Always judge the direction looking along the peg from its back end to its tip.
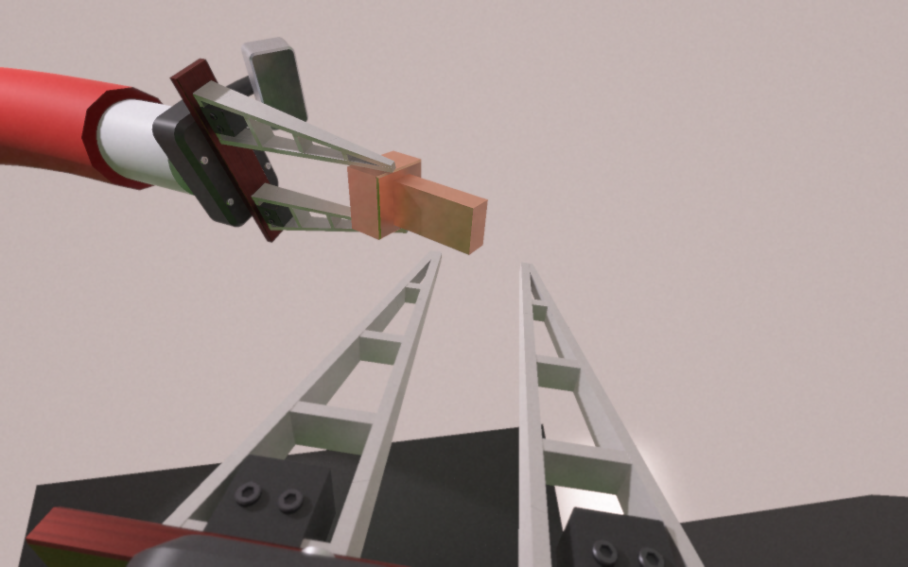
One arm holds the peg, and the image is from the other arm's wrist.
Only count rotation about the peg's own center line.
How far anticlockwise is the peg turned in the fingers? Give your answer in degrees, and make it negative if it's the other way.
18.3
